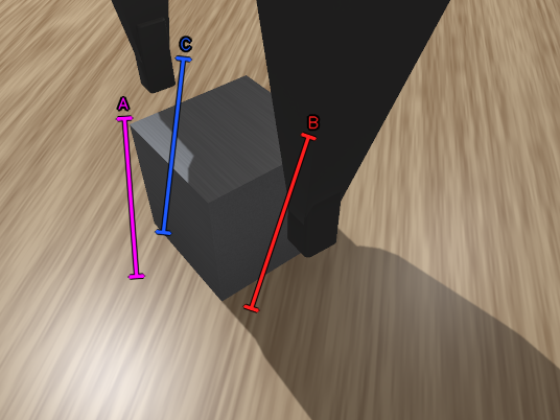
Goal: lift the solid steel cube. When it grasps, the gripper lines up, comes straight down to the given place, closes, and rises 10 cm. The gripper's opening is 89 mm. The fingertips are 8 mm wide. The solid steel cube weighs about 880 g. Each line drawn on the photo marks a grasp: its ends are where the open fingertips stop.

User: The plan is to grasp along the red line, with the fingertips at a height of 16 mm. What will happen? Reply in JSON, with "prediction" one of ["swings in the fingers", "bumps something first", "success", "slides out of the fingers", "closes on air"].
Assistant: {"prediction": "slides out of the fingers"}
